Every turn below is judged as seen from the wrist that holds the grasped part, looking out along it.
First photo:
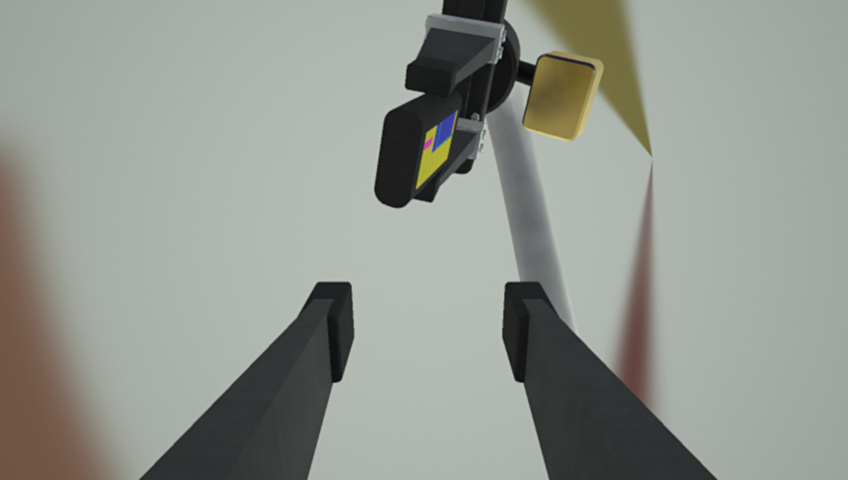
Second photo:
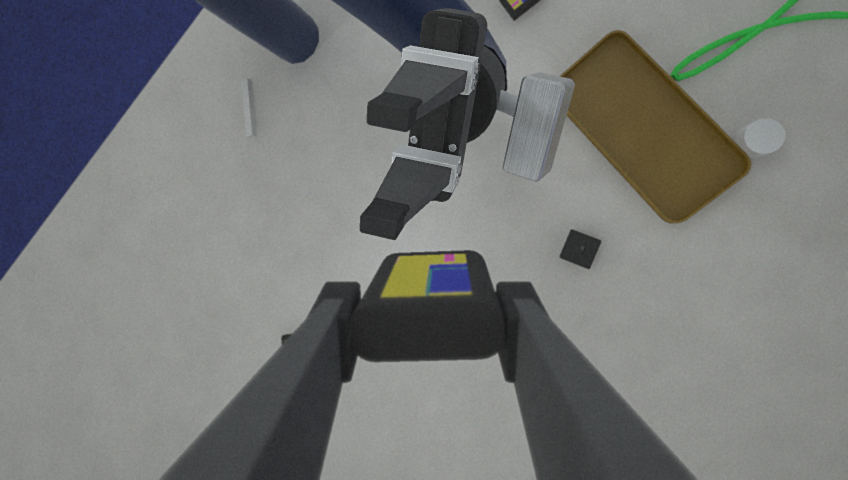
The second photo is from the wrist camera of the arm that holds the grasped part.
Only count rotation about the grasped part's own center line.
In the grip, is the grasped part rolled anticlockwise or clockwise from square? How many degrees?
Anticlockwise, 2.8°

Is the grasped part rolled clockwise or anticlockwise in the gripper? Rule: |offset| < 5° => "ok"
ok
